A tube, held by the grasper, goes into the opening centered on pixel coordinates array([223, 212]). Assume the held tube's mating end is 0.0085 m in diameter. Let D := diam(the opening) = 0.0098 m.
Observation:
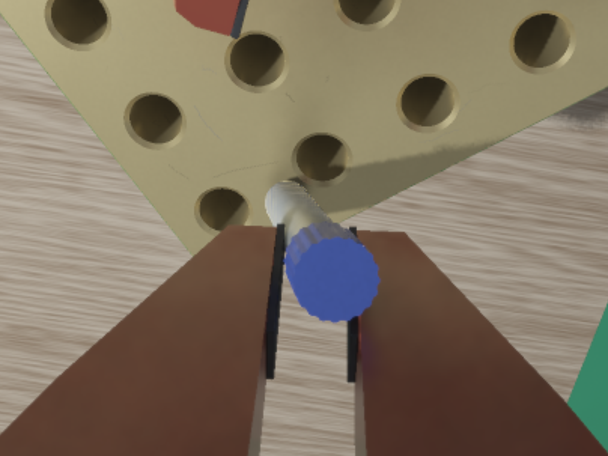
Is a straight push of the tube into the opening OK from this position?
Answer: No. Tilt the tube's tail end 4° left and 23° to the far side, pivoting on its tip. Move the tube 12 mm left and 6 mm to the far side. Then push it straight in.
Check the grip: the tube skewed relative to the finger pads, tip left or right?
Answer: left
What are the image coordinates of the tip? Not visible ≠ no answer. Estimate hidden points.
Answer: [286, 202]
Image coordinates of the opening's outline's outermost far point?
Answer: [221, 233]
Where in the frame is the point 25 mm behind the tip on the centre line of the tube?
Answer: [299, 222]
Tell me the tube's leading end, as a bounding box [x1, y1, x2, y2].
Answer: [266, 182, 306, 222]
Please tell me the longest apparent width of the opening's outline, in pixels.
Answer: 50 px
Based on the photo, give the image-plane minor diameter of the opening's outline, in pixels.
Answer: 43 px
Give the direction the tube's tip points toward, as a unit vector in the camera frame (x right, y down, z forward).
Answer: [-0.12, -0.23, 0.97]
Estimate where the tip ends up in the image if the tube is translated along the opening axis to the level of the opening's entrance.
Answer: [287, 194]
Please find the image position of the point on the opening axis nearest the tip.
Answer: [222, 220]
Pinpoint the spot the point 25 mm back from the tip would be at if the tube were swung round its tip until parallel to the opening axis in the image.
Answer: [280, 275]
